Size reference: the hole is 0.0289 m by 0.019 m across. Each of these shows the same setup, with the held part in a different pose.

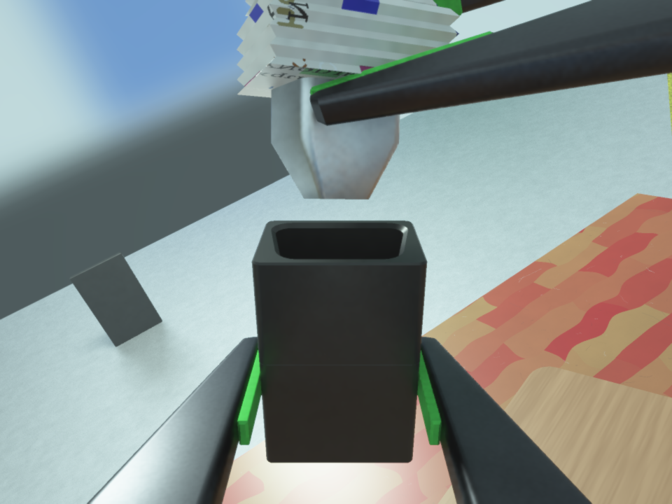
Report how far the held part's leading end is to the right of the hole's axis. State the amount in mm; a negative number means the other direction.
-0.1

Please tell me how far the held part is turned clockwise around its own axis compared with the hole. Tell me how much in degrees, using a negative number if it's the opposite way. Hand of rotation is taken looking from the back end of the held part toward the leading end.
-22

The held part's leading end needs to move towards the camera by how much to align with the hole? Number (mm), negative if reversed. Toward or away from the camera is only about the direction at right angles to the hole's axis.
2.2
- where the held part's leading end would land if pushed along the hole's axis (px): (338,235)
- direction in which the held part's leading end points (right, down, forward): [-0.01, 0.99, 0.10]
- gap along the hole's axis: 8.3 mm

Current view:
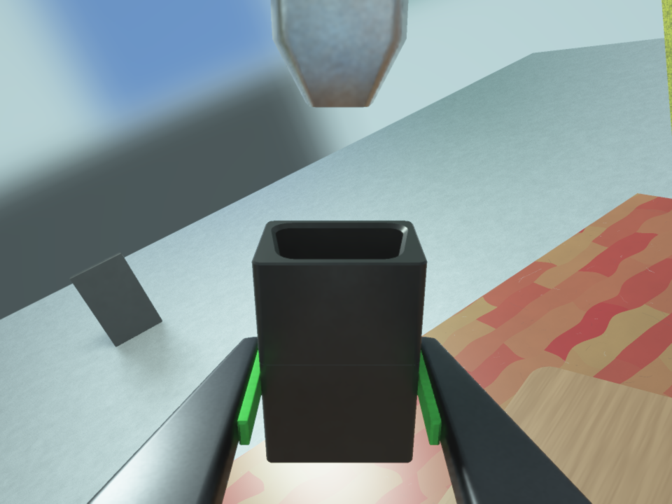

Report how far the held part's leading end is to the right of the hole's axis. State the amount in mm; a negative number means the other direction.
0.0

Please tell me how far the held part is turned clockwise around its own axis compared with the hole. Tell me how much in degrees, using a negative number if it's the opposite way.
0

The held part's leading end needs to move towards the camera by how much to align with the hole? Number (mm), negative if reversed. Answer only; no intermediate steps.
0.0
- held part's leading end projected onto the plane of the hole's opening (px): (339,239)
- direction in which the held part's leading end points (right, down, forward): [0.00, 0.92, 0.40]
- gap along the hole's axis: 28.1 mm

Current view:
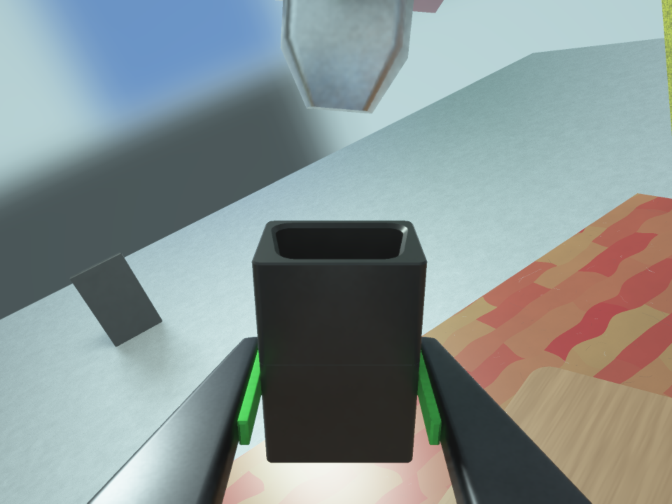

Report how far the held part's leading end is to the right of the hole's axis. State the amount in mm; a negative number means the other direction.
-0.1

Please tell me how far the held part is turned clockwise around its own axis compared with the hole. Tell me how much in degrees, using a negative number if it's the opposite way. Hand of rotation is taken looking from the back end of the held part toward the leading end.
2

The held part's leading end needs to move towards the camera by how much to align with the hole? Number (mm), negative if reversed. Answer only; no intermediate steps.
2.2
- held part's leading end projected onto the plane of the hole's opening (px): (339,235)
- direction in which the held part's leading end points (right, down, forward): [-0.08, 0.97, 0.21]
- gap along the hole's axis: 26.8 mm

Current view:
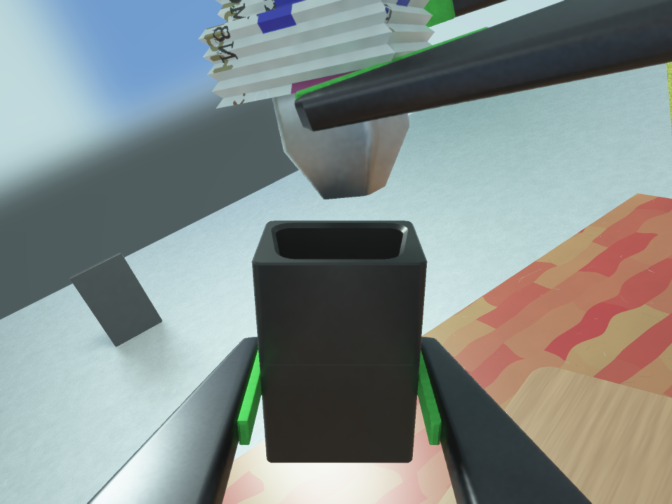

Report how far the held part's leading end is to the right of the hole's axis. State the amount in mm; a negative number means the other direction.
2.6

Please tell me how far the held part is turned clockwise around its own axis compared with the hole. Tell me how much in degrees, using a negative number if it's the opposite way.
23

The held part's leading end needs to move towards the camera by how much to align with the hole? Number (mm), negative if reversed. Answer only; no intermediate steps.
5.2
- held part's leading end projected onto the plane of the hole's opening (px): (351,230)
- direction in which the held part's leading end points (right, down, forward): [0.19, 0.93, 0.31]
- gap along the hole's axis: 8.9 mm

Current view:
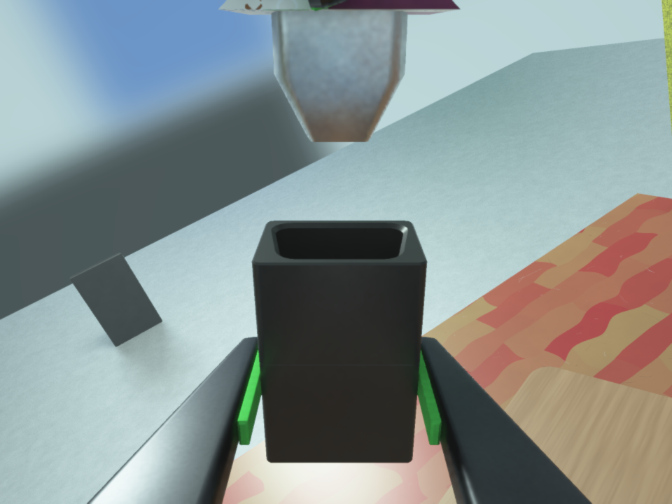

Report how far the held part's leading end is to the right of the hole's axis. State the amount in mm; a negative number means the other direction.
0.0

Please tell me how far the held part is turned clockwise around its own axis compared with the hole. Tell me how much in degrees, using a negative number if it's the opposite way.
0

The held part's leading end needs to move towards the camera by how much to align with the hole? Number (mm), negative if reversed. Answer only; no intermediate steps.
0.0
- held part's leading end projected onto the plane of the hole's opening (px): (339,239)
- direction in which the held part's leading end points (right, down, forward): [0.00, 0.92, 0.40]
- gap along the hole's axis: 21.7 mm

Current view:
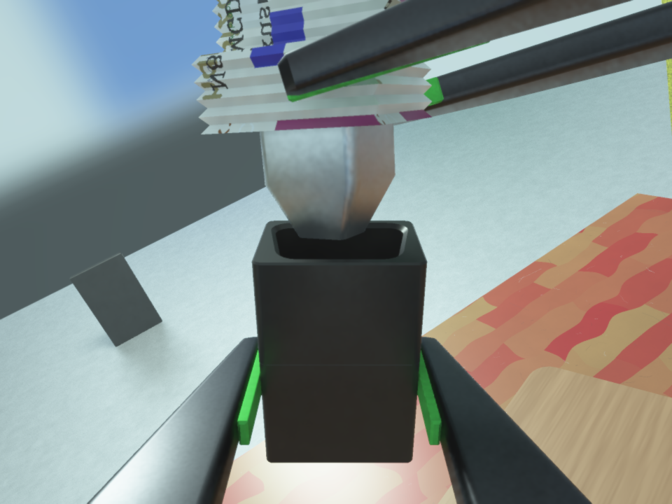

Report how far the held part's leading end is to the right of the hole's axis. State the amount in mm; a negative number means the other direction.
-2.2

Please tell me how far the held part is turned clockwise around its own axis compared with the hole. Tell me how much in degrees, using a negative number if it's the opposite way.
26

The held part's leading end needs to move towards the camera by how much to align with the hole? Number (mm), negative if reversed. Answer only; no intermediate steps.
-0.1
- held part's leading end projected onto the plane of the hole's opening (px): (329,239)
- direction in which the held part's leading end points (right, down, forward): [0.07, 0.96, 0.27]
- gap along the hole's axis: 1.3 mm

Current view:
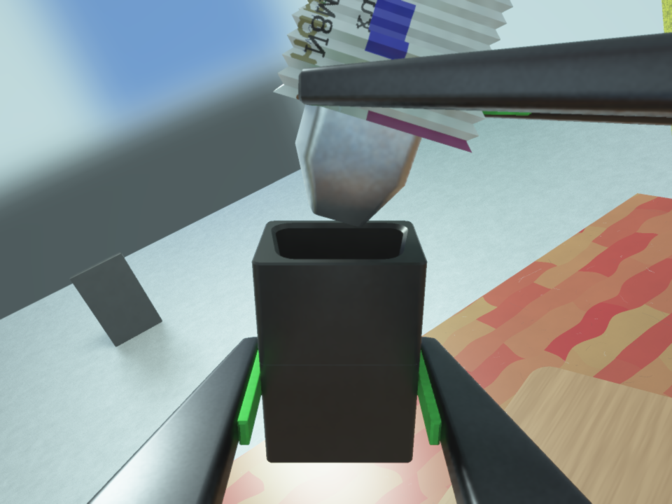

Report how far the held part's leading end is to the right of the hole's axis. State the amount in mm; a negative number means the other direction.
-0.4

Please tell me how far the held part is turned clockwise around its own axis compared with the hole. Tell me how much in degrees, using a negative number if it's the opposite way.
-1

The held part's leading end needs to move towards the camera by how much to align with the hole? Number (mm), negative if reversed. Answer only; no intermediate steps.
4.5
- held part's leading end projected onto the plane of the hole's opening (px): (337,231)
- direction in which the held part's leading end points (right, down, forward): [-0.29, 0.89, 0.34]
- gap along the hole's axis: 3.9 mm

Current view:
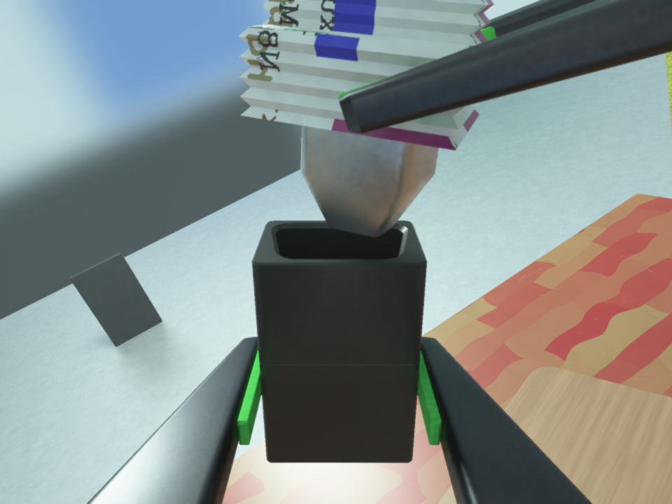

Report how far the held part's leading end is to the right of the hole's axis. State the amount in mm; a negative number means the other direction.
4.0

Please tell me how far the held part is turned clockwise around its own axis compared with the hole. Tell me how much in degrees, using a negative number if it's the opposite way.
21

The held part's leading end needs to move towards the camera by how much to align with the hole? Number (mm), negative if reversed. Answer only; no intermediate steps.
-2.2
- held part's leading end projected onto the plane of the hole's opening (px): (358,243)
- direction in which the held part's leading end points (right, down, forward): [-0.07, 0.88, 0.46]
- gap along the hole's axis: 4.2 mm
